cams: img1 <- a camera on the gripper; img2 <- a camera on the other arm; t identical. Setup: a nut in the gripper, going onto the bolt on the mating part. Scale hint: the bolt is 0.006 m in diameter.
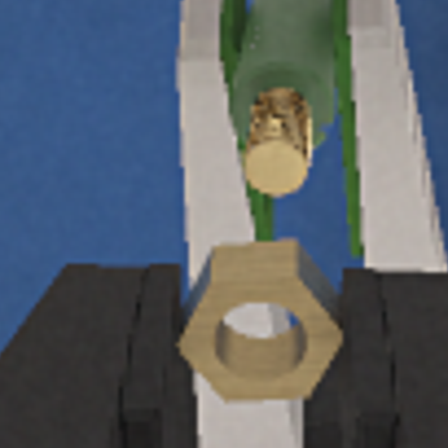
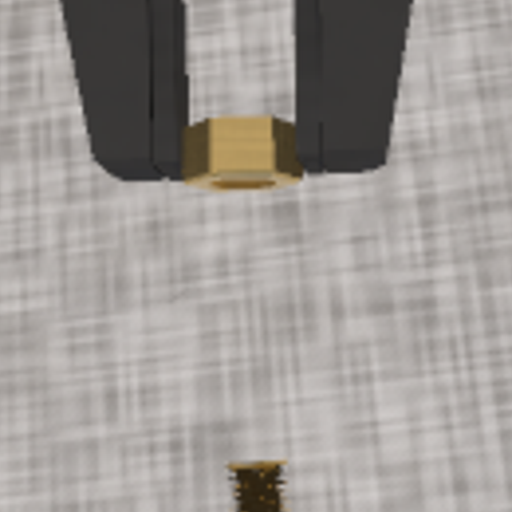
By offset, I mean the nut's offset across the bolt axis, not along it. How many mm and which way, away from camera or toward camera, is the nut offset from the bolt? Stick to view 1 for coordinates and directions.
2.6 mm toward the camera.

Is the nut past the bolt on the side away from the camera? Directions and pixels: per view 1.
No
